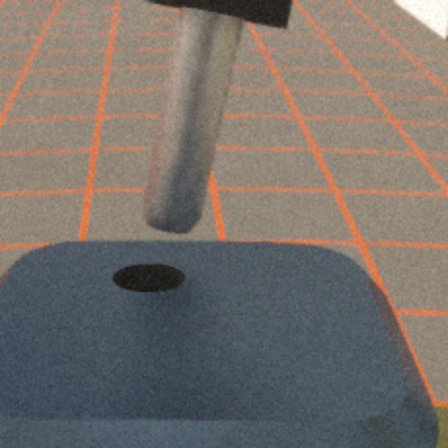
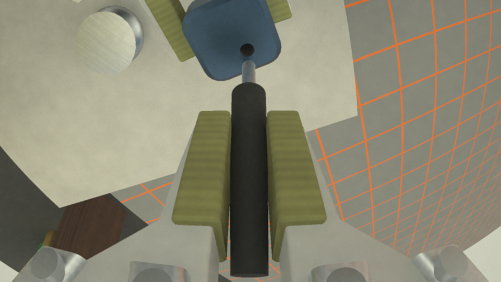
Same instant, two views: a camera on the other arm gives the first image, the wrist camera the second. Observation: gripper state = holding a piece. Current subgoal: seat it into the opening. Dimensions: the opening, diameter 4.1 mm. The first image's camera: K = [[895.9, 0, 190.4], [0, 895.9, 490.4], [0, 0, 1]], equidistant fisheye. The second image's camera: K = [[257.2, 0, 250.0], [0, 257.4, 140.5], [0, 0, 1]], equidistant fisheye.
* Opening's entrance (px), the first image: (148, 277)
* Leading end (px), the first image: (168, 227)
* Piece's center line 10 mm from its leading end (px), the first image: (202, 60)
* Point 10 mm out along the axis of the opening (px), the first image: (147, 102)
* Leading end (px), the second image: (248, 63)
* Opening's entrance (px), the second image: (247, 50)
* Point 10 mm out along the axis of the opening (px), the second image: (252, 65)
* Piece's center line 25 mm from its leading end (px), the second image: (248, 135)
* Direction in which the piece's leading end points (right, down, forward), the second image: [-0.01, -0.81, 0.59]
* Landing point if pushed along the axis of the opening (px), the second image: (247, 60)
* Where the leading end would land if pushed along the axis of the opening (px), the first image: (168, 255)
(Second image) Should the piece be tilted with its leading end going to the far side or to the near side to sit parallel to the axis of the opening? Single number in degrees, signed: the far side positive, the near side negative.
9
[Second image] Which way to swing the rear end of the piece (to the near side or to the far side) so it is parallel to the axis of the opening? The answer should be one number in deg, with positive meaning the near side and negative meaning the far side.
9
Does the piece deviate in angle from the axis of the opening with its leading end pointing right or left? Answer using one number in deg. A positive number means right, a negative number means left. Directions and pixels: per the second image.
10
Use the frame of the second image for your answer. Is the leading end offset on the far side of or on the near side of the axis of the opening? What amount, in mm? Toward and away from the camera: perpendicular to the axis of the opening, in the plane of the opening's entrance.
3.3 mm to the far side
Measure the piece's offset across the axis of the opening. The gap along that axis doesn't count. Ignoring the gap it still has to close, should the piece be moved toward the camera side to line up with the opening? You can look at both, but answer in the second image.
Yes
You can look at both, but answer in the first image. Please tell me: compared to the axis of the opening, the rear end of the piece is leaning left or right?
Right
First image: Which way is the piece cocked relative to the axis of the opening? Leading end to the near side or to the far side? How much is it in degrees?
8° to the near side
